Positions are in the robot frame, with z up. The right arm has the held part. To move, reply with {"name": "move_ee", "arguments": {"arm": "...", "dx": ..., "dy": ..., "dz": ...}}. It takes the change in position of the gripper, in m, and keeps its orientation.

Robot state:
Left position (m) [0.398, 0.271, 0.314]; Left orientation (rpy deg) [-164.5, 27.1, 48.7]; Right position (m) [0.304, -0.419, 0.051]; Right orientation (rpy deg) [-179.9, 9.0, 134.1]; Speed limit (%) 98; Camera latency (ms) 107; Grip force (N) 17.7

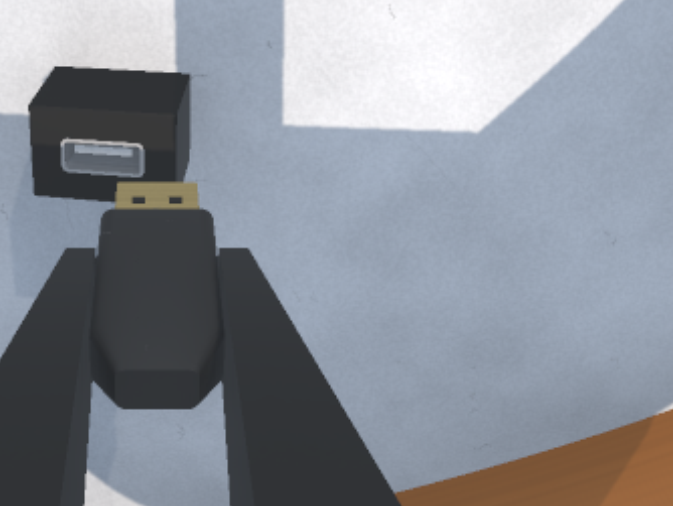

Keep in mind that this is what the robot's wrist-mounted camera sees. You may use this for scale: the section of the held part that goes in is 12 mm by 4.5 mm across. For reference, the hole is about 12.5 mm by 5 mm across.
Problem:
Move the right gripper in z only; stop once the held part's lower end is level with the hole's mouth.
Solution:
{"name": "move_ee", "arguments": {"arm": "right", "dx": 0.000, "dy": 0.000, "dz": -0.011}}
